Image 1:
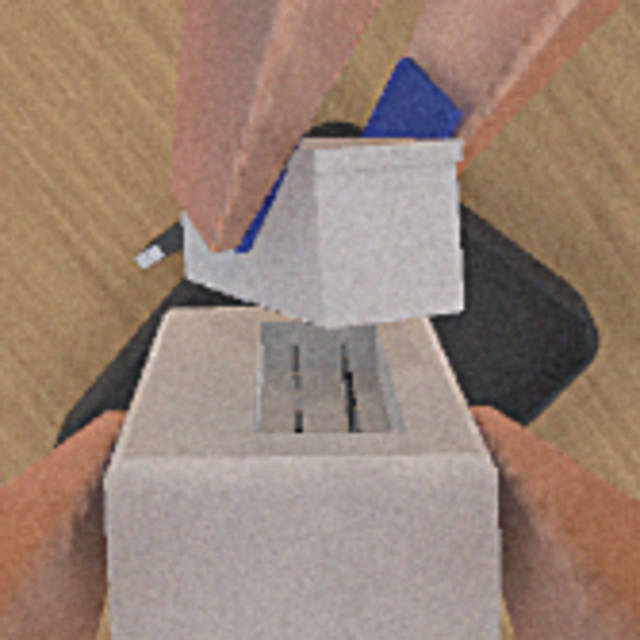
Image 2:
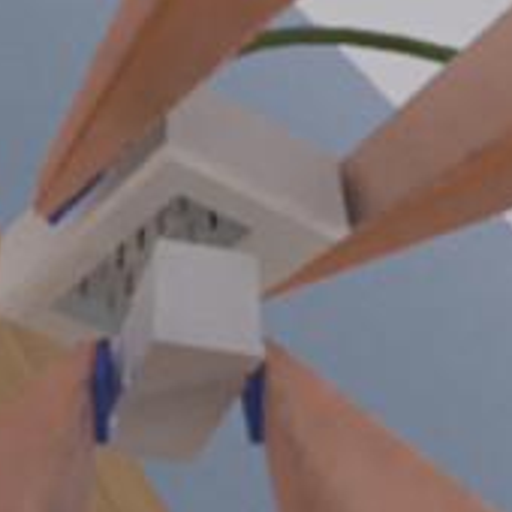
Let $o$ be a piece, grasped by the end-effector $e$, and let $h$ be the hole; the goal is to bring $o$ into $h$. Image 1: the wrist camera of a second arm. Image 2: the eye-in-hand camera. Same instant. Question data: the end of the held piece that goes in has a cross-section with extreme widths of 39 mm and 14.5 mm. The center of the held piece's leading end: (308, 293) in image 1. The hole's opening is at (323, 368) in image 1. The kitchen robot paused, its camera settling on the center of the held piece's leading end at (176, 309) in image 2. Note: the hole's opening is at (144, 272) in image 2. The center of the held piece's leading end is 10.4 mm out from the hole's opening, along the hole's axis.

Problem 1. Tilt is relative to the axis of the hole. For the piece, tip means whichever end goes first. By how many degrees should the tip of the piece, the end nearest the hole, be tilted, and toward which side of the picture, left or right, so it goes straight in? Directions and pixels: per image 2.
2° to the left

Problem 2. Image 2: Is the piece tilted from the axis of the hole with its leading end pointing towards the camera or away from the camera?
Towards

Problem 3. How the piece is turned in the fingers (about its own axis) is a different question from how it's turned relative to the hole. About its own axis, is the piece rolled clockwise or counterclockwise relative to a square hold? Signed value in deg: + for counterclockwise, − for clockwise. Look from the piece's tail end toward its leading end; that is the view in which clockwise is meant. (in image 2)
-14

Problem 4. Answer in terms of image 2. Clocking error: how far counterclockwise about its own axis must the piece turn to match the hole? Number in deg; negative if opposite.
-23

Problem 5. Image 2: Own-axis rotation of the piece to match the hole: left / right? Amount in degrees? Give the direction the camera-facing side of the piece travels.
Right, 23 degrees

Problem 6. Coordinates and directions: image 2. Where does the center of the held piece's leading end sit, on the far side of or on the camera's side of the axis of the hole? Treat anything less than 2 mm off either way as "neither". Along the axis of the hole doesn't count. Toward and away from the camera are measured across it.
Camera's side

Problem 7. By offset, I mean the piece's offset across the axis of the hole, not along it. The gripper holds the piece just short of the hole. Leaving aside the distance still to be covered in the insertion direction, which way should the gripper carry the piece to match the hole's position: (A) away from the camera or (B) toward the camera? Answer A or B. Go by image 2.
A
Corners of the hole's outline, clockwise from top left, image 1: (260, 322), (375, 320), (407, 431), (253, 433)
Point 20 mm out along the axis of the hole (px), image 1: (319, 194)
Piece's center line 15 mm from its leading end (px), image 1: (299, 153)
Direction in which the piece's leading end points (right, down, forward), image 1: [0.06, 1.00, 0.00]
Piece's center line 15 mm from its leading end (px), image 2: (174, 401)
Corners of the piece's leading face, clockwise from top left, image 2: (157, 237), (257, 253), (192, 369), (110, 356)
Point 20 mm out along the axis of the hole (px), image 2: (142, 378)
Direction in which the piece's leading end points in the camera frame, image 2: [0.10, -0.74, 0.66]
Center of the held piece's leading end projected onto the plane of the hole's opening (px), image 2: (176, 256)
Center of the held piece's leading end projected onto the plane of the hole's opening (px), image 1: (310, 388)

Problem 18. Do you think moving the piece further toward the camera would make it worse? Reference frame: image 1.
Yes

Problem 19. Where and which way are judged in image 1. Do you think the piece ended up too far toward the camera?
Yes

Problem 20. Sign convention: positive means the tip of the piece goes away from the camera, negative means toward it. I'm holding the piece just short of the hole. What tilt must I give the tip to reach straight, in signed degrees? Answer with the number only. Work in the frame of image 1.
5

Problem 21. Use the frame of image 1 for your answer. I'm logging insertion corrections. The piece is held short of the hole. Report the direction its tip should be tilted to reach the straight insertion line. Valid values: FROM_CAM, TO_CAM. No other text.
FROM_CAM
